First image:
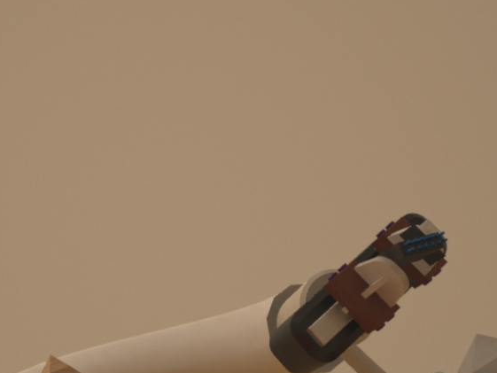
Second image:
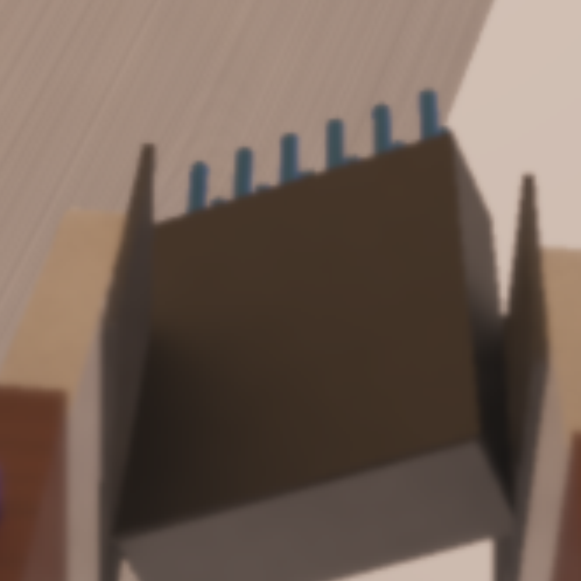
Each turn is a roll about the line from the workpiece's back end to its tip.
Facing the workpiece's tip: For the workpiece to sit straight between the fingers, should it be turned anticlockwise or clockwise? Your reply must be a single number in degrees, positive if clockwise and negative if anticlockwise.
-25
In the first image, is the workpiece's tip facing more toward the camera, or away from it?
toward
